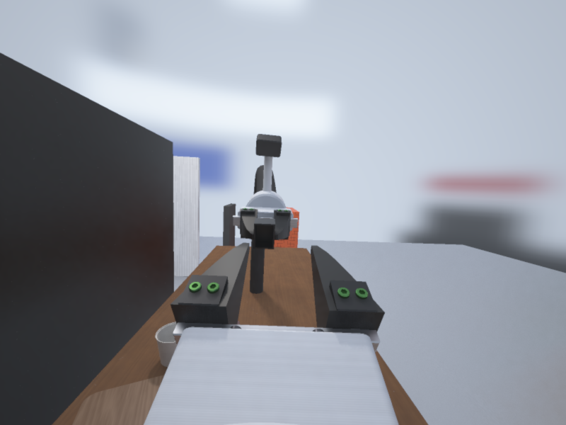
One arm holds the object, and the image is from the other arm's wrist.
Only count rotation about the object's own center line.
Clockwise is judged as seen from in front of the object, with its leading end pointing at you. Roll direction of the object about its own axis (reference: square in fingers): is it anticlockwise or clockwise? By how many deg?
0°
